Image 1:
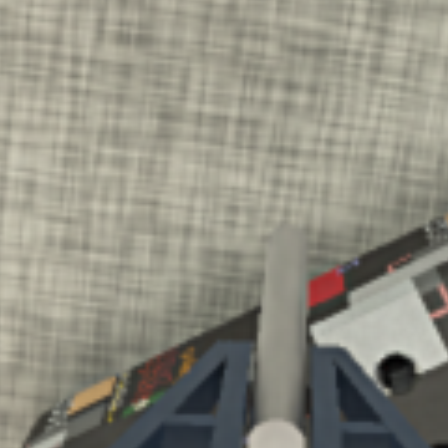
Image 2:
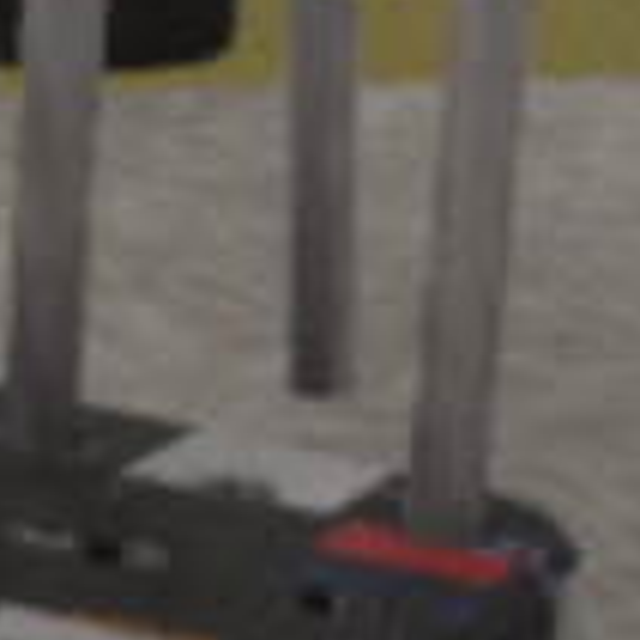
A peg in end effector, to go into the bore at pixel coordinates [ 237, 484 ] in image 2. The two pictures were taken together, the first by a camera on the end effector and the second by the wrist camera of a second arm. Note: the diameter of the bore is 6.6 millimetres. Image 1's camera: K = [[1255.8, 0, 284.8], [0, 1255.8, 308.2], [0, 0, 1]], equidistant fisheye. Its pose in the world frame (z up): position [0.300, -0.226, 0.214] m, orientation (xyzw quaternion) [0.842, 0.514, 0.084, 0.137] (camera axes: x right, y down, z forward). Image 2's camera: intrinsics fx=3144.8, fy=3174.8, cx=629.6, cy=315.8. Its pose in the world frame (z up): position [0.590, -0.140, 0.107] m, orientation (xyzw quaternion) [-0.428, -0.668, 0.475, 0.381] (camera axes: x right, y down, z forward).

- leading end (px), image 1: (287, 243)
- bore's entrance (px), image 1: (396, 373)
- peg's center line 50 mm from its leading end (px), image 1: (279, 392)
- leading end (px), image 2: (322, 387)
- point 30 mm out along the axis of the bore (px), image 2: (264, 115)
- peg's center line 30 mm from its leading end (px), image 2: (320, 53)
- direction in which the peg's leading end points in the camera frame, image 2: [-0.02, 0.95, 0.30]
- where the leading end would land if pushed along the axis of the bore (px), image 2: (322, 391)
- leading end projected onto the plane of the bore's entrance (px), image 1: (287, 243)
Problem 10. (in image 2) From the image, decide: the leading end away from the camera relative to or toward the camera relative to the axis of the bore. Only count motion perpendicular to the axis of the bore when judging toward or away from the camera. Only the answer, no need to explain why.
away
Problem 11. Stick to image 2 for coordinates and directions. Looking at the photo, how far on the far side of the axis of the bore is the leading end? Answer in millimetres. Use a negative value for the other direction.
+27
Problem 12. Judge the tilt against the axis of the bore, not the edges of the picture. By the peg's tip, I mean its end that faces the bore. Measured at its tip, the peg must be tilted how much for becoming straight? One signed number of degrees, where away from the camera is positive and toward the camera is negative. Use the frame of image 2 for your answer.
-2°
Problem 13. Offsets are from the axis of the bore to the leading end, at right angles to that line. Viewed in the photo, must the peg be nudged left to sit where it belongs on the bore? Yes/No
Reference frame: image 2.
Yes
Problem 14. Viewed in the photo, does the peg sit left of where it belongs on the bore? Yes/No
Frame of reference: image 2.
No
